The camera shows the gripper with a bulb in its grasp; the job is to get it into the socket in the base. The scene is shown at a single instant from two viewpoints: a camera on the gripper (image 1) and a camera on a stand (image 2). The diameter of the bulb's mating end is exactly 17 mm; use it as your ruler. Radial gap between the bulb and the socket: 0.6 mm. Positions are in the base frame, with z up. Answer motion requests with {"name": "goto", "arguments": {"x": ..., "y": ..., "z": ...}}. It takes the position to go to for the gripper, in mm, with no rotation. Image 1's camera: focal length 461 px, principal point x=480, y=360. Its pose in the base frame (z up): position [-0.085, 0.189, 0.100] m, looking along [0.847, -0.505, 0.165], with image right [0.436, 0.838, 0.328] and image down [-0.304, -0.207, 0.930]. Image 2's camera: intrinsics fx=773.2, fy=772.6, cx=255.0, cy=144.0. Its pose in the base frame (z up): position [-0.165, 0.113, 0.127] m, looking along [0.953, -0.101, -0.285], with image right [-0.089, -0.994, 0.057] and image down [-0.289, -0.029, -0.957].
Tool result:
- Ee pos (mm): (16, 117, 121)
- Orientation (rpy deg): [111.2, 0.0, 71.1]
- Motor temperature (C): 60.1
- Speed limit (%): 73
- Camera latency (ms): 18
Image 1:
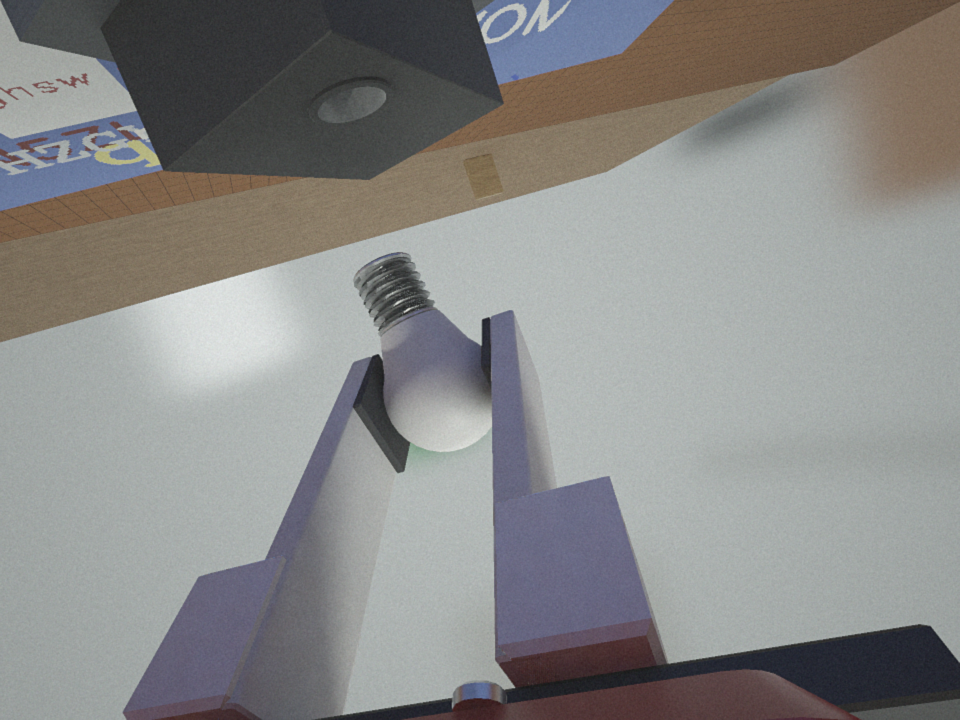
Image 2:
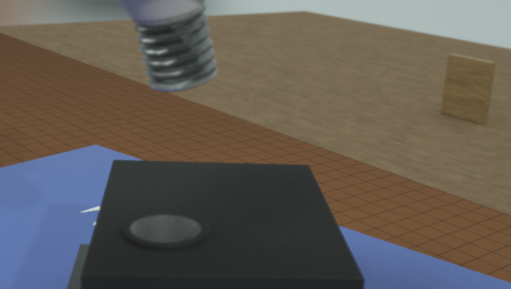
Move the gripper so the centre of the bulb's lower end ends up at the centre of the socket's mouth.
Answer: {"name": "goto", "arguments": {"x": 24, "y": 120, "z": 80}}
